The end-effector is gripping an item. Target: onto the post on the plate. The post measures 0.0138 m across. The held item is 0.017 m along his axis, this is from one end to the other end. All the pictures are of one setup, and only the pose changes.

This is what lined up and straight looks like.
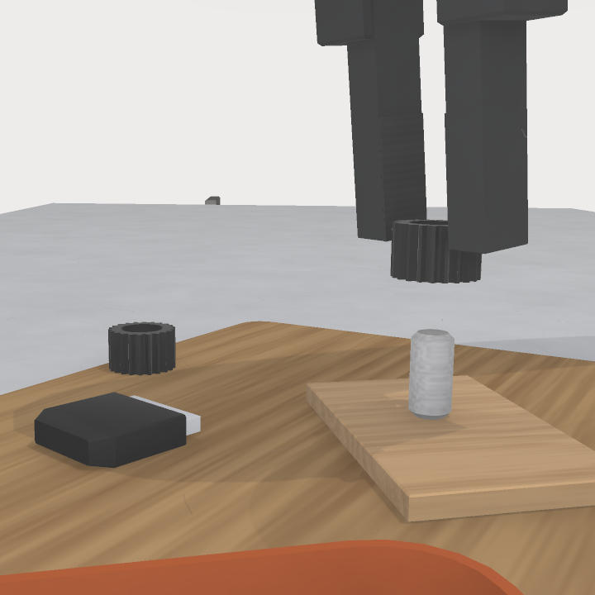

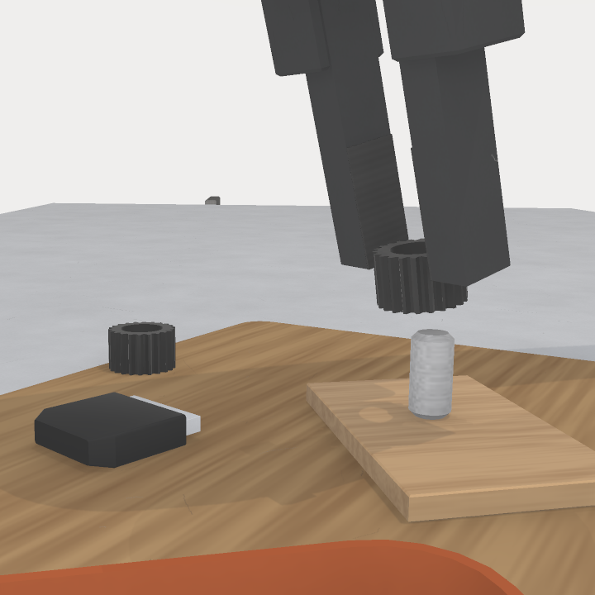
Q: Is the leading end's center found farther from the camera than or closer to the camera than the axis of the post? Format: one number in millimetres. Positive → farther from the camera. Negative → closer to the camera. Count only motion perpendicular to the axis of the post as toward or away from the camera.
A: -3.9

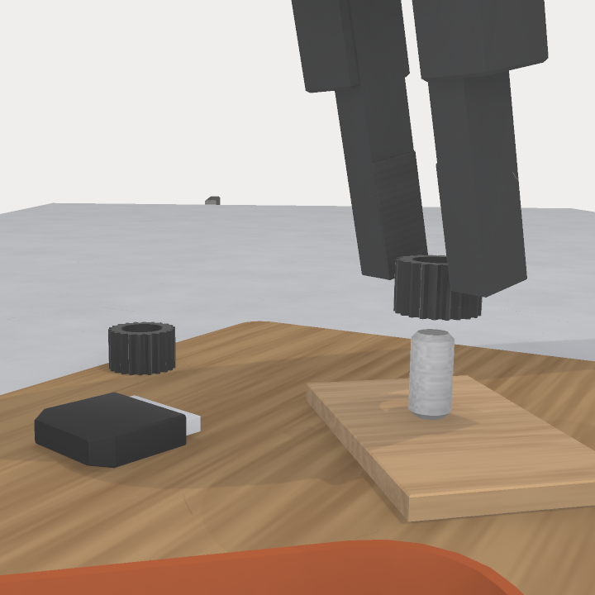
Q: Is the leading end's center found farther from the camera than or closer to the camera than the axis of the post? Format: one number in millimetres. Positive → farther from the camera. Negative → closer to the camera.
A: 5.9

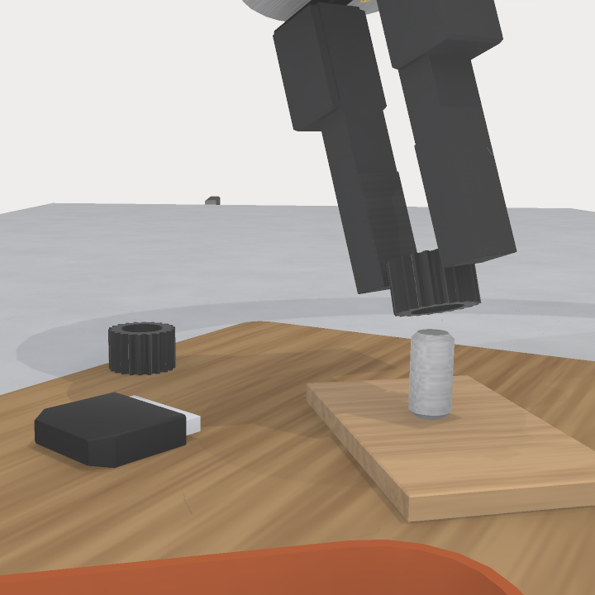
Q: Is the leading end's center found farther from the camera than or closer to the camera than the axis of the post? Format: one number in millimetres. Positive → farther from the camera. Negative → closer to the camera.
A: 5.1

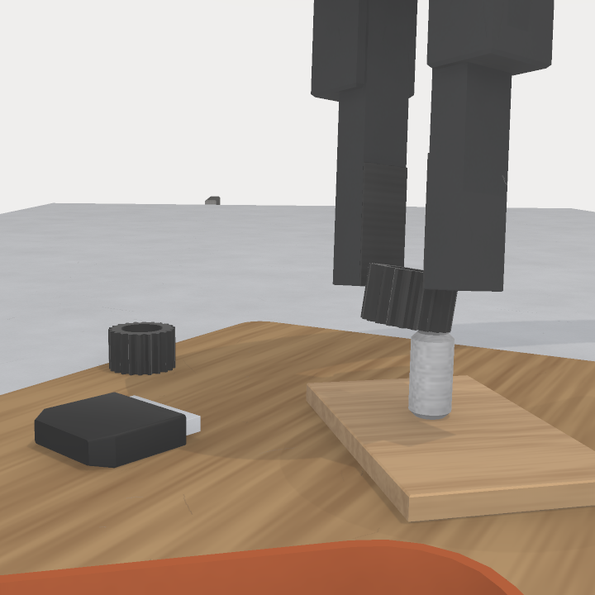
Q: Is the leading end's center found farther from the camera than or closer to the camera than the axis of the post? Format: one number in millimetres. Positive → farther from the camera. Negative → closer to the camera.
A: -8.1

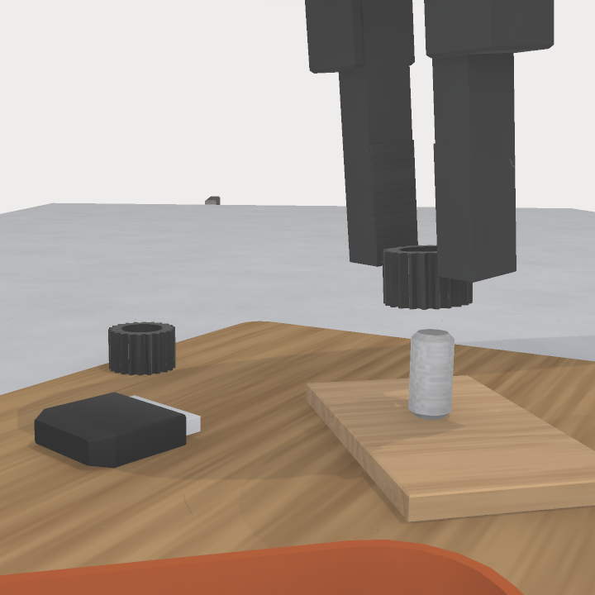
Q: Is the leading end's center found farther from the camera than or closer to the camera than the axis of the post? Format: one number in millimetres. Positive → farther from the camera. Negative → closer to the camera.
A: 1.6

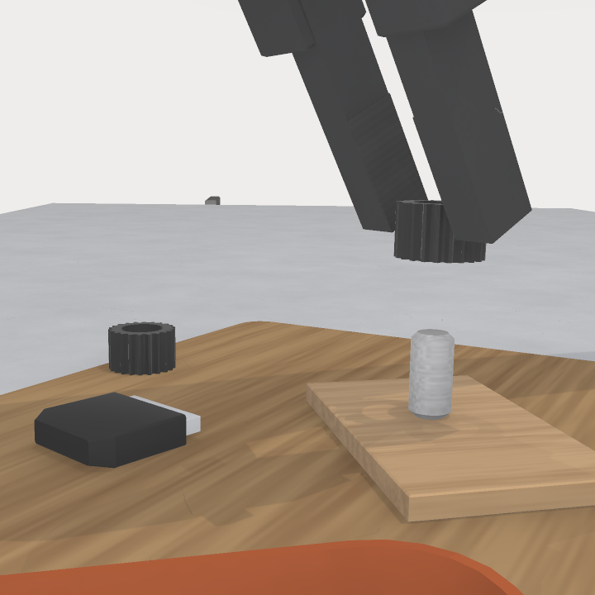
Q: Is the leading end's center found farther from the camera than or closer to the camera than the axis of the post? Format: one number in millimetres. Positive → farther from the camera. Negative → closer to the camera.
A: -1.8
